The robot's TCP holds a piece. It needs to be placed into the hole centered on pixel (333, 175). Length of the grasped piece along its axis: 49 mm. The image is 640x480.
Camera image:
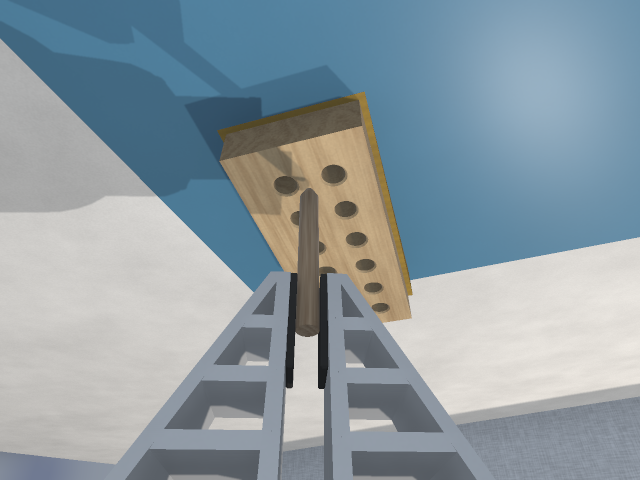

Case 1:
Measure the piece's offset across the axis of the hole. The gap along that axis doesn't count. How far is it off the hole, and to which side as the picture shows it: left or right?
7.5 mm to the left
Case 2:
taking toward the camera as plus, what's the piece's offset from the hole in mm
-3.7 mm
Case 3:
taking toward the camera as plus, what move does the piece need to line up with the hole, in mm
+3.7 mm
